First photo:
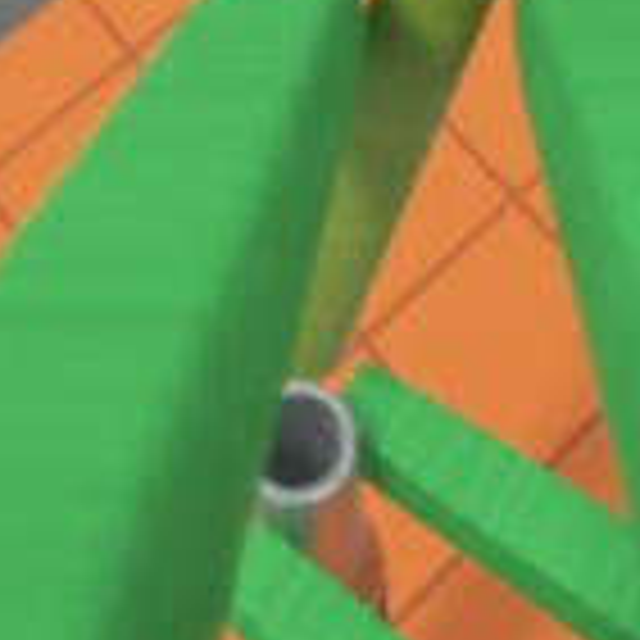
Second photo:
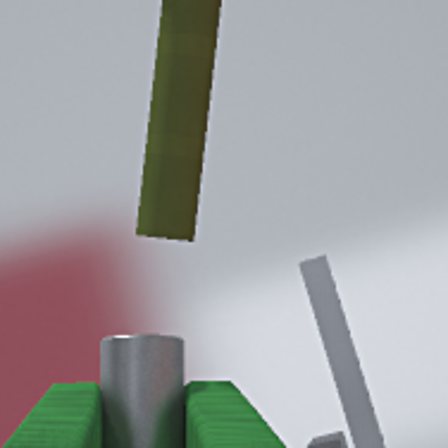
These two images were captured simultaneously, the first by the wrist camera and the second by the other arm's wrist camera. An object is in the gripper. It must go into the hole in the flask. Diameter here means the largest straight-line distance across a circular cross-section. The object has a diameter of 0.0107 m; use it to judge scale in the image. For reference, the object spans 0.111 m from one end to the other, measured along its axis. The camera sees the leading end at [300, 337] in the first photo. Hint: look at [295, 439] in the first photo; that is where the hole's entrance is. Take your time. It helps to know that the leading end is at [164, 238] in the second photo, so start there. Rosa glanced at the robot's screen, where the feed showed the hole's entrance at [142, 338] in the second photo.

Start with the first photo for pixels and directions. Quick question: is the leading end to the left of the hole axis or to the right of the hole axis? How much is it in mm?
right, 2.2 mm
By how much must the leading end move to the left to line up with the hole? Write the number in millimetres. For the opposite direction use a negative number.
2.2
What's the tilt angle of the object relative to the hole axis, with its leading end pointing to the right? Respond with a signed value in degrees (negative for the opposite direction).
-13
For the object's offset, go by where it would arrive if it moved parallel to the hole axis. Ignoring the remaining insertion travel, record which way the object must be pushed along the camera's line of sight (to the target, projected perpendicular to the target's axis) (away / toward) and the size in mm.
Toward, 3.8 mm
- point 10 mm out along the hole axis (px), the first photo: [290, 403]
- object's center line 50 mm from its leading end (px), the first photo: [392, 99]
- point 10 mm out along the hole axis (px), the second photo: [141, 282]
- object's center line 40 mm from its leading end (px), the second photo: [190, 16]
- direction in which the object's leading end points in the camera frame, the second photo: [-0.11, 0.99, 0.03]
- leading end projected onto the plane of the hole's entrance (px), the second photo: [166, 338]
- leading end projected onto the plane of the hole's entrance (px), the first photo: [309, 406]
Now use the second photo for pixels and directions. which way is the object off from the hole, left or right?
right
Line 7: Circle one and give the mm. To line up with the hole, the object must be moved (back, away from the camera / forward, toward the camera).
Forward, toward the camera, 1.0 mm
